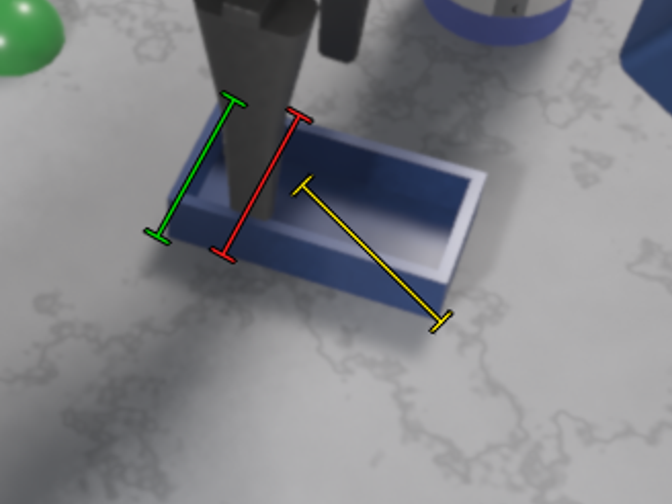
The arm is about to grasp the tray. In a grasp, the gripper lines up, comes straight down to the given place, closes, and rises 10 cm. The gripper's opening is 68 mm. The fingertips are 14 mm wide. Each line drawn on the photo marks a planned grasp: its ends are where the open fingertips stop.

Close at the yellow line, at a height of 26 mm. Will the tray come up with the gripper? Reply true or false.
false
